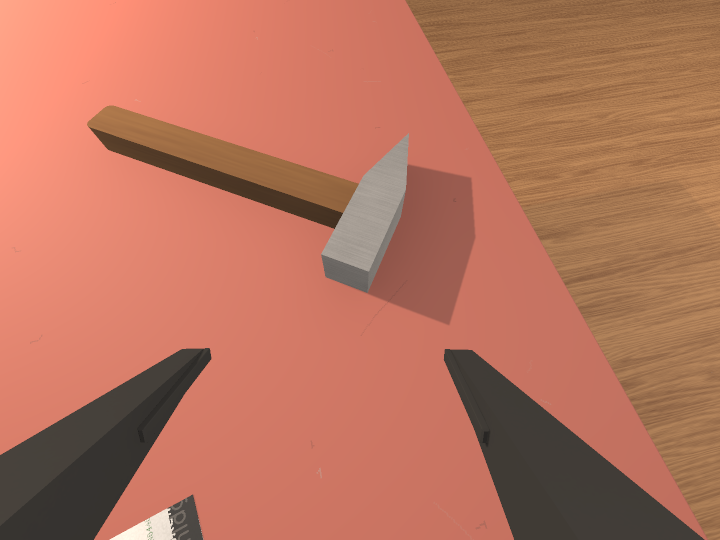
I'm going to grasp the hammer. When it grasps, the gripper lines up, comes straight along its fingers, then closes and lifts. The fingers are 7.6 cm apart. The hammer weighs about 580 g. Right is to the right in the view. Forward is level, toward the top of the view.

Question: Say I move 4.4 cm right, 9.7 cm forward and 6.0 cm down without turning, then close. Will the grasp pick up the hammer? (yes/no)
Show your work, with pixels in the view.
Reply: Open fingertips: (352, 220) and (474, 220)
Their height above the table: 1.5 cm
Way in: a finger hits the hammer at (350, 228).
Answer: no

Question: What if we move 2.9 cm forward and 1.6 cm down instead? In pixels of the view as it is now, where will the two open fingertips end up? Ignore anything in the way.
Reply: (240, 290) and (426, 291)

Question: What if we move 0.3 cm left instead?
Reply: (202, 353) and (434, 353)
